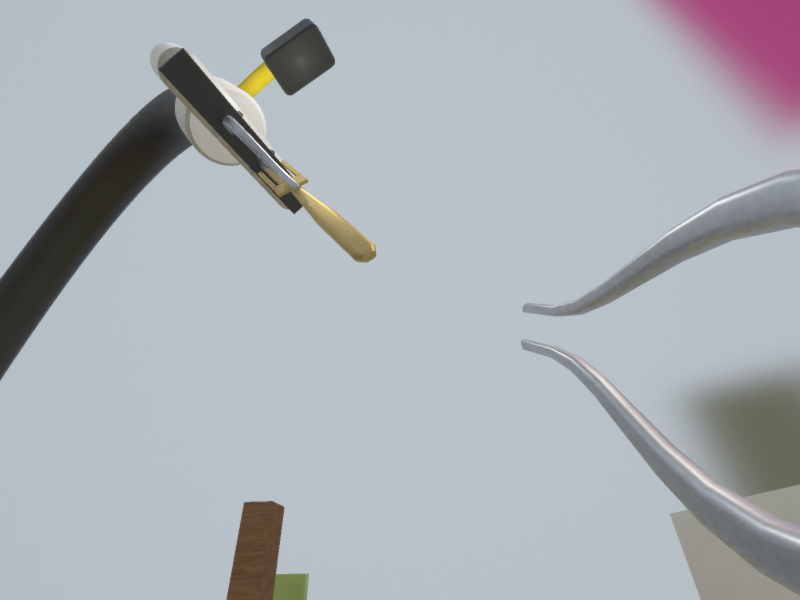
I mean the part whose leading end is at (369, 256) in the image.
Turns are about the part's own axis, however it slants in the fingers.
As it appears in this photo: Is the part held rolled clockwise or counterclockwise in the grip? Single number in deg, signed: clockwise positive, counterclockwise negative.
15.2
